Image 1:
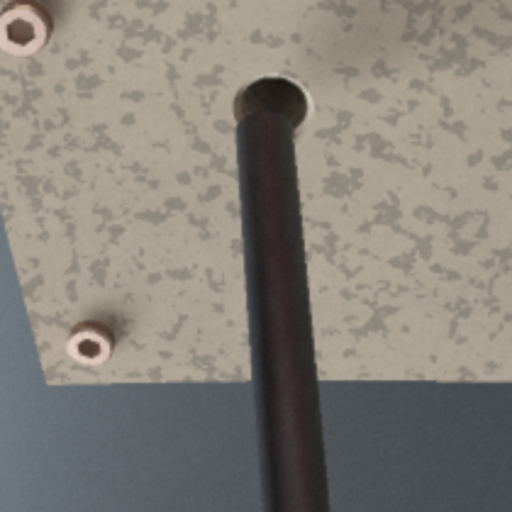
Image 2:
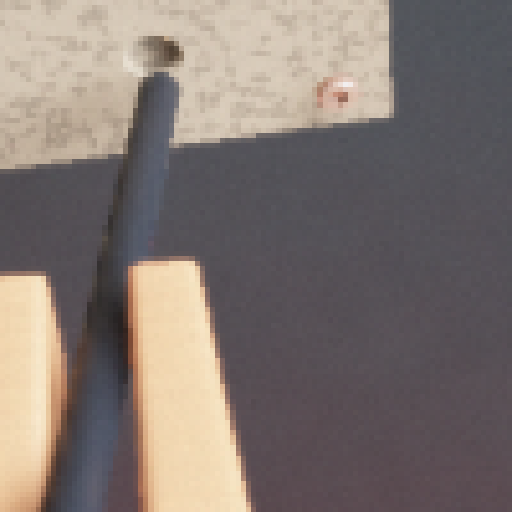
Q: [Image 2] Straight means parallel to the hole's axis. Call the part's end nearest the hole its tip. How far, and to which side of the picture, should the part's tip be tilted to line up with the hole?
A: 8° to the left
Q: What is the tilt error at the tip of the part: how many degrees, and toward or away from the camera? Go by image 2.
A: 20° away from the camera
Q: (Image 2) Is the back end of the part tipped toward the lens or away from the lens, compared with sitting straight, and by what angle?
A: Toward the lens, 20°
